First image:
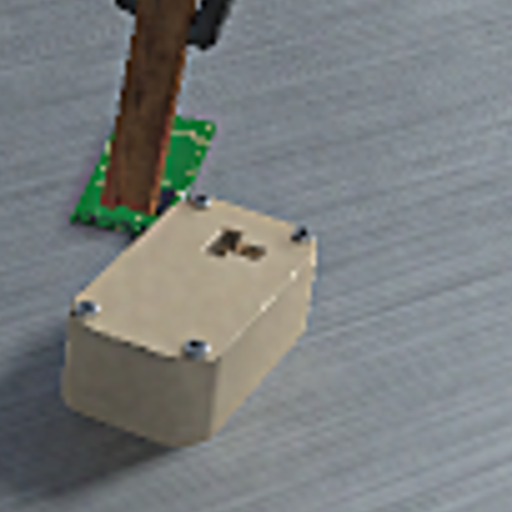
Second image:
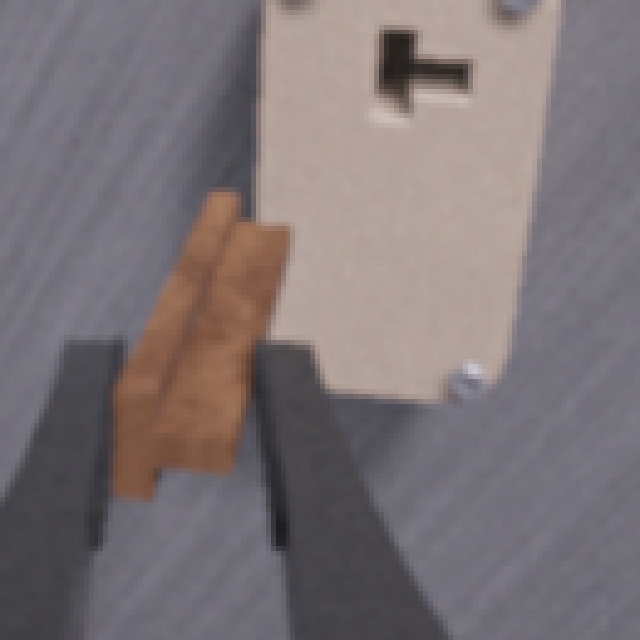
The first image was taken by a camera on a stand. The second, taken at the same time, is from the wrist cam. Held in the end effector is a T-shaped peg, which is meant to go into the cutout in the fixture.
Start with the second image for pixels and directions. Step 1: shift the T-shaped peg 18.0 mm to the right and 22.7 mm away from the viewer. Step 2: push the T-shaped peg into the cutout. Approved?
Not yet. That move goes the wrong way. Tilt the T-shaped peg's rear end 8 degrees away from the viewer, pivoting on its leading end. Shift the T-shaped peg 18.0 mm to the right and 22.7 mm toward the viewer. Then push it straight in.
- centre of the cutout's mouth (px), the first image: [236, 246]
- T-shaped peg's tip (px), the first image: [131, 205]
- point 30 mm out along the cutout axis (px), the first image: [250, 142]
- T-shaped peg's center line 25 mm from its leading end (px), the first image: [149, 112]
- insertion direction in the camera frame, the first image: [-0.08, 0.84, 0.53]
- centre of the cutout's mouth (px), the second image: [420, 78]
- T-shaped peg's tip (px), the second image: [251, 234]
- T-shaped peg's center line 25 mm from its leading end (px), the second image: [227, 300]
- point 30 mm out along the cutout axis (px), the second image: [410, 165]
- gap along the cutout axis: 14.2 mm
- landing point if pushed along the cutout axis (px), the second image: [265, 191]
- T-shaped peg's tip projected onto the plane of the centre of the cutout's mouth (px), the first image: [126, 255]
